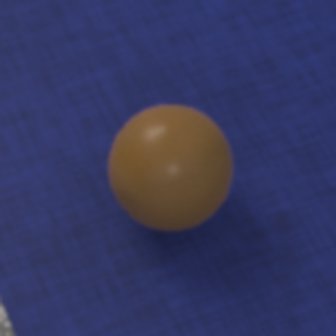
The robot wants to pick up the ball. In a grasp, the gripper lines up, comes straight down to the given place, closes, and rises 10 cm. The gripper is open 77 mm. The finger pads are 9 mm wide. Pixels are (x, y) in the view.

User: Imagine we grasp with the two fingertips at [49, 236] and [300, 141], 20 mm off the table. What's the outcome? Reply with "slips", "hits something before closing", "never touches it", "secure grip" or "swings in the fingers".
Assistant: secure grip
